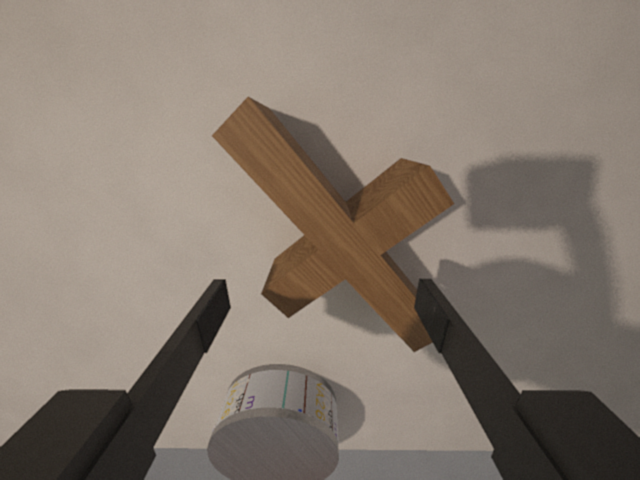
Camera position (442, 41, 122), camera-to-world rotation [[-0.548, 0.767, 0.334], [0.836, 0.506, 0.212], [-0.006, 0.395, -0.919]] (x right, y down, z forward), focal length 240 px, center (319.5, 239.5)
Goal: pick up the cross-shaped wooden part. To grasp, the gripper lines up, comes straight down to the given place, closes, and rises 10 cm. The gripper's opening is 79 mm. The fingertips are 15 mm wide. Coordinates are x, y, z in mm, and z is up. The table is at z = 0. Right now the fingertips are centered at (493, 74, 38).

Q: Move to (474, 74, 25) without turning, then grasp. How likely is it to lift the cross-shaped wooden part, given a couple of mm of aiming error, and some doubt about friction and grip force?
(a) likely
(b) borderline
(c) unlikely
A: a
